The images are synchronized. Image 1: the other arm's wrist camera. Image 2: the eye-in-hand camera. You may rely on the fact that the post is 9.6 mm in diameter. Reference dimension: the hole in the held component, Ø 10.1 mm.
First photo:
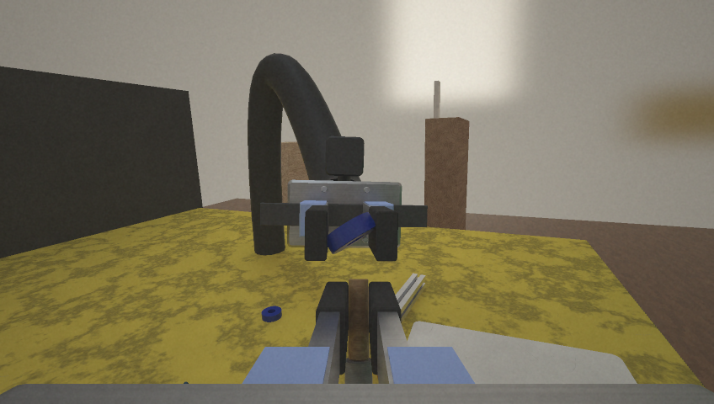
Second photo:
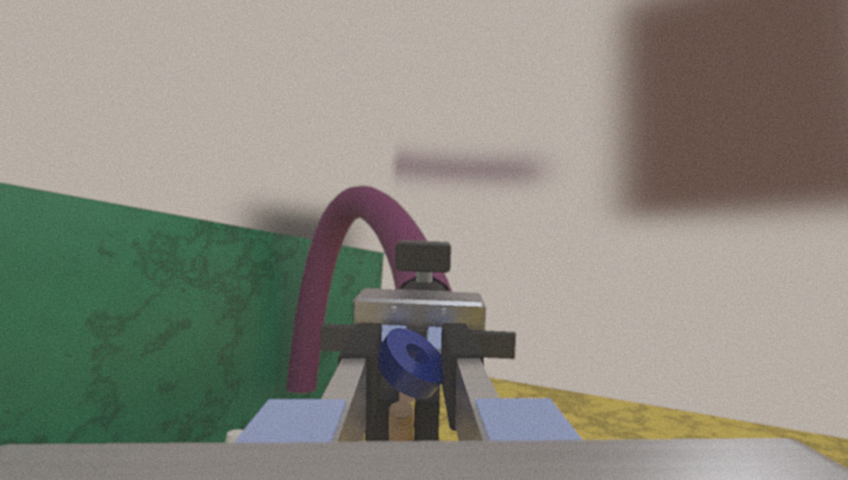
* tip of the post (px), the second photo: (401, 409)
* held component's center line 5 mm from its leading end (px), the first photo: (350, 232)
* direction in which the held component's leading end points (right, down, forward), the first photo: [0.53, 0.83, -0.18]
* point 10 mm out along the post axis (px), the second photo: (401, 387)
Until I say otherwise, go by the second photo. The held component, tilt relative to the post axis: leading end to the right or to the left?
left
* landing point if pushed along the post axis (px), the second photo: (405, 410)
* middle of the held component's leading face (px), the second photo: (405, 370)
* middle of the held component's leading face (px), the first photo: (355, 240)
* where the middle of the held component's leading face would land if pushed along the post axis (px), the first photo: (355, 278)
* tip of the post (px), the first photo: (358, 278)
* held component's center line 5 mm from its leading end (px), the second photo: (412, 360)
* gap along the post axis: 18.4 mm
